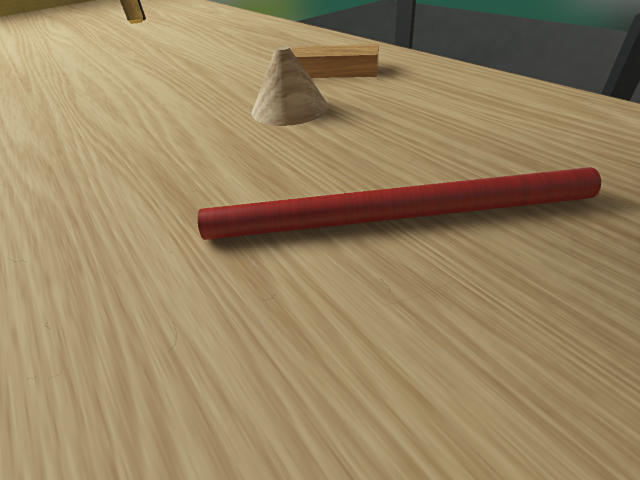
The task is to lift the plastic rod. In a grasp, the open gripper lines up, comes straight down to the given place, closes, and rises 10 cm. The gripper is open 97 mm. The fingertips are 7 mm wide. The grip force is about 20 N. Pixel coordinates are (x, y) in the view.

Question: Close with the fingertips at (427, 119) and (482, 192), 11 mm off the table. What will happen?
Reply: A finger hits the plastic rod on the way in.
